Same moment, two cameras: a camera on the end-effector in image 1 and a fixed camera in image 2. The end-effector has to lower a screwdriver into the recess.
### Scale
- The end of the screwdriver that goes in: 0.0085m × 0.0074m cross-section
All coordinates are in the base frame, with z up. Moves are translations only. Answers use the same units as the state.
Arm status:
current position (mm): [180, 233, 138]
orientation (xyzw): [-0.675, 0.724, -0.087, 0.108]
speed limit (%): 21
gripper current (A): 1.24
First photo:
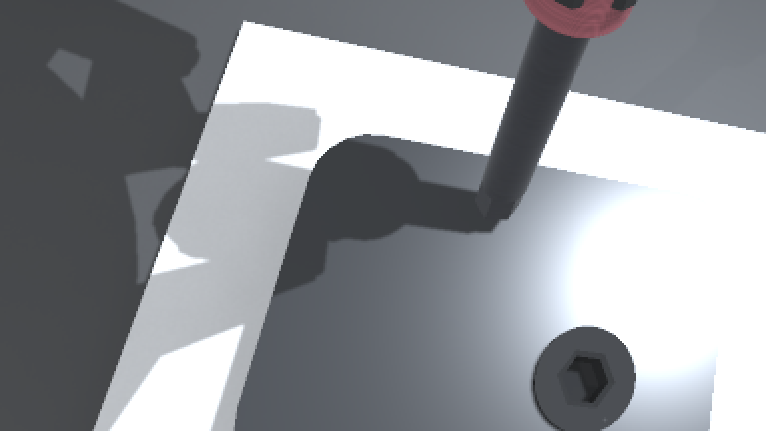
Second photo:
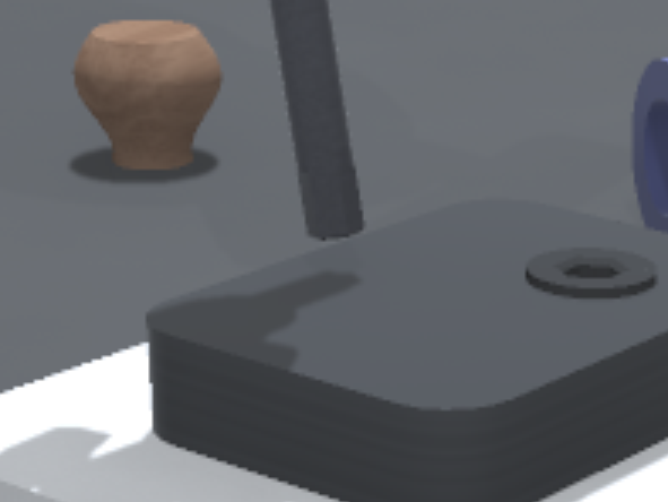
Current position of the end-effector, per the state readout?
[180, 233, 138]

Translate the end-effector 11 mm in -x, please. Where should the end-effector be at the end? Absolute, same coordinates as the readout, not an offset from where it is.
[169, 233, 138]

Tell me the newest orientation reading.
[-0.675, 0.724, -0.087, 0.108]
